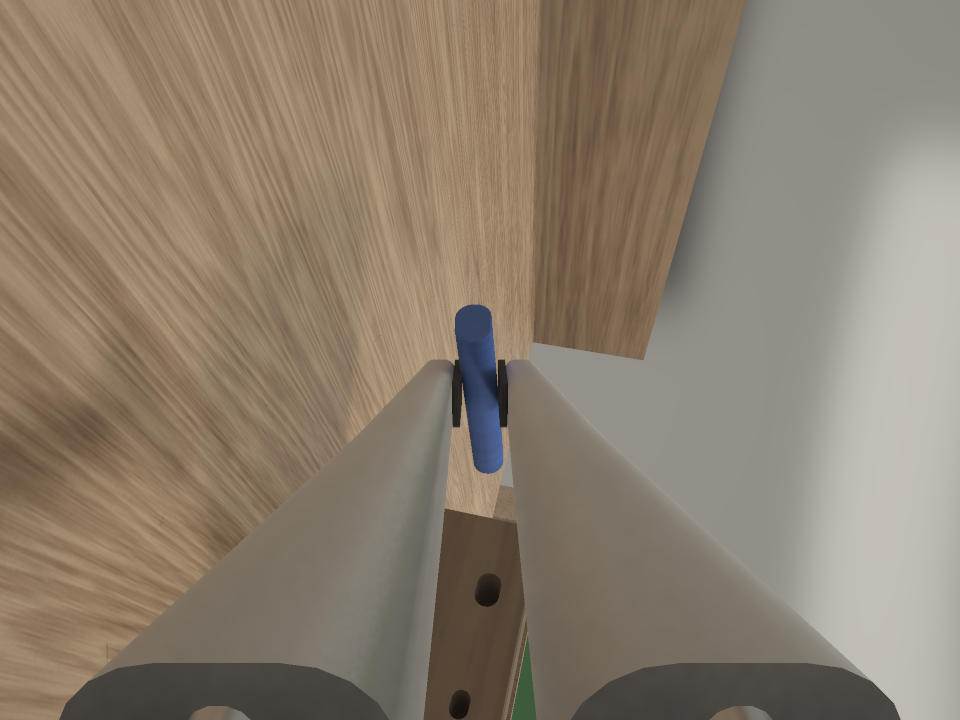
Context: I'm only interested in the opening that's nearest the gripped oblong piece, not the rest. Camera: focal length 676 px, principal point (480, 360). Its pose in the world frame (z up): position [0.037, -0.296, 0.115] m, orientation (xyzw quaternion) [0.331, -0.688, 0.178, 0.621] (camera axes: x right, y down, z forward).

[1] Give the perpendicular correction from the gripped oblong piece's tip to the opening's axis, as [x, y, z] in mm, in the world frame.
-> [-0.1, -3.1, -0.1]
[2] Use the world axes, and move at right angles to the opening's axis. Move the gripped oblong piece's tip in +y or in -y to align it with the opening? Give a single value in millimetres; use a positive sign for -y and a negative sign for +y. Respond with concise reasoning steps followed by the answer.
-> Move right ≈ 0.5 mm, along [-0.01, -0.21, 0.98]
Move away from the camera ≈ 3.0 mm, along [-0.04, -0.98, -0.21]
y: 0.5 × -0.21 + 3.0 × -0.98 = -3.0 mm
So: 3.0
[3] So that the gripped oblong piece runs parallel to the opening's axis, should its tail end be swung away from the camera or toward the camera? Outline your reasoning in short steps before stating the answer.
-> If it were straight, the gripped oblong piece would be seen about 37° from end-on
It's seen about 35° from end-on
Its tail end leans 37 - 35 = 2° toward the camera, so its tip points away from the camera
So: Away
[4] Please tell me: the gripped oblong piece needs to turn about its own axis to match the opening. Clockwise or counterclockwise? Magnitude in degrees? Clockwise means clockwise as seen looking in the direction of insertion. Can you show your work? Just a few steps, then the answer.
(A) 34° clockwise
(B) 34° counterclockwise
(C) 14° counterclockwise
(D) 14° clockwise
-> Across its tip, its midline runs from (473, 456) to (503, 454)
Matched to the opening, that would run from (474, 453) to (502, 457)
So it's rolled about 14° counterclockwise
So: D
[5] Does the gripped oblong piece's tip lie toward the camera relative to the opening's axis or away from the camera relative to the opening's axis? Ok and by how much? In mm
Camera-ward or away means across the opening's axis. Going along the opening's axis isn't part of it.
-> 3.0 mm toward
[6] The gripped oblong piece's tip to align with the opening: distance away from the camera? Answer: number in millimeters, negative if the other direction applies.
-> 3.0
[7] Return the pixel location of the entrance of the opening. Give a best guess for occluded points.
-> (487, 589)
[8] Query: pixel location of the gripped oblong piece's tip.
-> (488, 455)
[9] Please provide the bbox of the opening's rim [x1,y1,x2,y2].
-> [474, 573, 501, 606]
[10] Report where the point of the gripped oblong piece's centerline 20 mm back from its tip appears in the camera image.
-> (482, 407)
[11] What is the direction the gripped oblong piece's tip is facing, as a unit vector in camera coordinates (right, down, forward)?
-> [0.07, 0.68, 0.73]
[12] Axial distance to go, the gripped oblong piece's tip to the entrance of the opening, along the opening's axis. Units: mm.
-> 81.6 mm
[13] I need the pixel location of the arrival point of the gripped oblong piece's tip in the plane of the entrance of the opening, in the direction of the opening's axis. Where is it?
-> (486, 597)
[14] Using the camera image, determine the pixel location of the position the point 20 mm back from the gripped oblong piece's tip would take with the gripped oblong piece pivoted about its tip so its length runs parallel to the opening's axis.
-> (489, 405)
